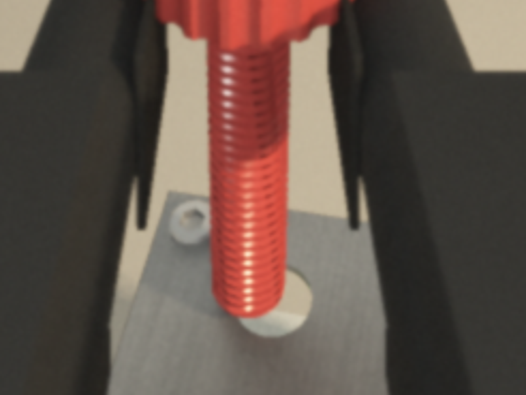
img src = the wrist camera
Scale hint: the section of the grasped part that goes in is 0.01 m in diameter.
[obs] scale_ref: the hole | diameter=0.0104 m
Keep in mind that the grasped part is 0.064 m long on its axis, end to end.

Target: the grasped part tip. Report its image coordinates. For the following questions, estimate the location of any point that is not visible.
(248, 286)
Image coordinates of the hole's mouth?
(273, 298)
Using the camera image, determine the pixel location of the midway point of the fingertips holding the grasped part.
(248, 4)
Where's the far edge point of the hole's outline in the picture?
(266, 263)
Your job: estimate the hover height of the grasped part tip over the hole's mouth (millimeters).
2 mm
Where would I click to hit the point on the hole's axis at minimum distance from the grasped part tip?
(271, 290)
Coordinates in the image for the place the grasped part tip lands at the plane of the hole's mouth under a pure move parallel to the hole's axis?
(250, 294)
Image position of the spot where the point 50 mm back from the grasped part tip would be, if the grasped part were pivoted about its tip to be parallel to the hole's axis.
(200, 40)
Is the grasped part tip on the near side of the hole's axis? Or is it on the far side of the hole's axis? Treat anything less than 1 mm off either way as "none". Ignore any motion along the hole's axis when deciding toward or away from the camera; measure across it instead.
far side
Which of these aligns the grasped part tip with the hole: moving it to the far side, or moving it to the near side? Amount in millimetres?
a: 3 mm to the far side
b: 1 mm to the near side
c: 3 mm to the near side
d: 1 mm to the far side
b
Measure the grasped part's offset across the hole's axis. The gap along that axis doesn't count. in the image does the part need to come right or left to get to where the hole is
right
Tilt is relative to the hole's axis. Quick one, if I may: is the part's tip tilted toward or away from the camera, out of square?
Toward
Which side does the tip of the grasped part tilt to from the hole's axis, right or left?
left
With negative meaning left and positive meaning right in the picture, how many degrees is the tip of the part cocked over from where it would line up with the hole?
-7°
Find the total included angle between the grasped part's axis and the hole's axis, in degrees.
8°
